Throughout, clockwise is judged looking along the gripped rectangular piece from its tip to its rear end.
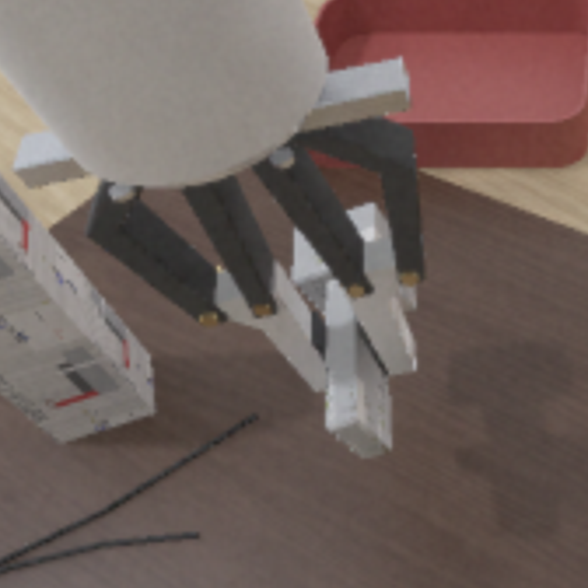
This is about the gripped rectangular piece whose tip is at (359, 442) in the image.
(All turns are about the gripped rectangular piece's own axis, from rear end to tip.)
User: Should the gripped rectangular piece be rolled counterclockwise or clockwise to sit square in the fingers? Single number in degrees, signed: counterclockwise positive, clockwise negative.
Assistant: -9
